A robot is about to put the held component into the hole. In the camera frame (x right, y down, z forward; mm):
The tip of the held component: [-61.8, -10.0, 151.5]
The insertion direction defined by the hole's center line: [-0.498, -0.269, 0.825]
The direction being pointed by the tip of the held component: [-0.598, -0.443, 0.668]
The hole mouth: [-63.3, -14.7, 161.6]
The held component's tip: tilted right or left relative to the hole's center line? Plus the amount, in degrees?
7.7 degrees left
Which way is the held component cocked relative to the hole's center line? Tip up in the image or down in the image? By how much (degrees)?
12.4 degrees up
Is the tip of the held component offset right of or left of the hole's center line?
left
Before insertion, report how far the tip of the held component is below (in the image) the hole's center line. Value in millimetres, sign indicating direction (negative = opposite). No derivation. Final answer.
1
